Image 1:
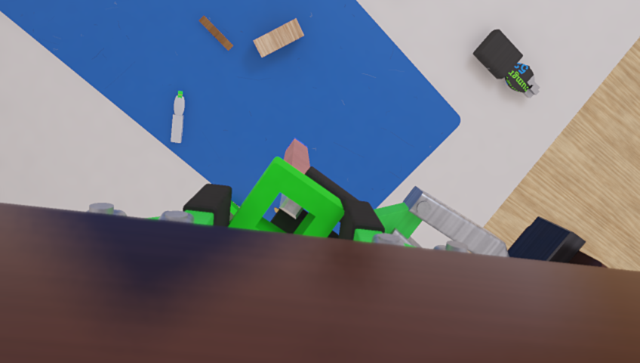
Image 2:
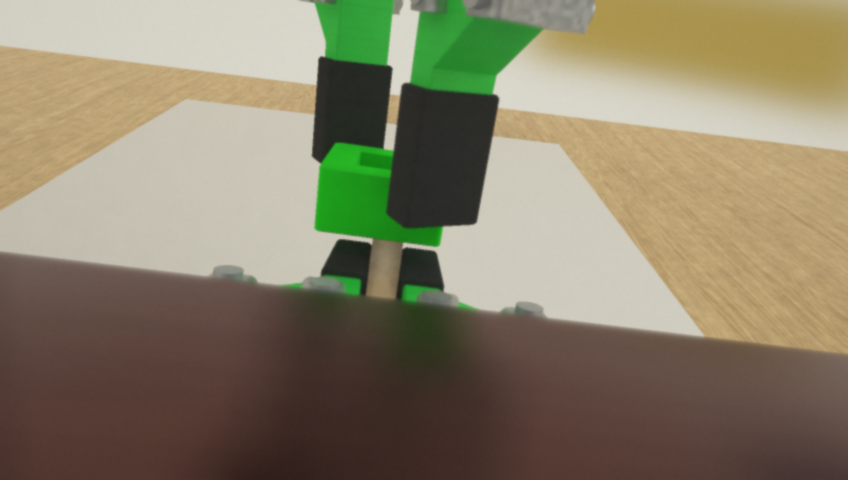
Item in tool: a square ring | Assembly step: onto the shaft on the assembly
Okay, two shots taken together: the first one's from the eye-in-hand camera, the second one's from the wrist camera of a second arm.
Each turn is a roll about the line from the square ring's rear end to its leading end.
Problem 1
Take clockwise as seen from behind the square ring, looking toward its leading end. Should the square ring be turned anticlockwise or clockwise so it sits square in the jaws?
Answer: Anticlockwise

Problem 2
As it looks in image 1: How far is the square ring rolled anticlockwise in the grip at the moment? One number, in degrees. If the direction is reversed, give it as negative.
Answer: -29

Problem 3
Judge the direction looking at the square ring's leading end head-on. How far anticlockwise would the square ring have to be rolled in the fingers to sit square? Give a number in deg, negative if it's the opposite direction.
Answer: -29

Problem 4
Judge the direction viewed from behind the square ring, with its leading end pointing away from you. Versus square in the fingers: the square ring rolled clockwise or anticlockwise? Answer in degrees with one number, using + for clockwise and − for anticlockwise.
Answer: 29
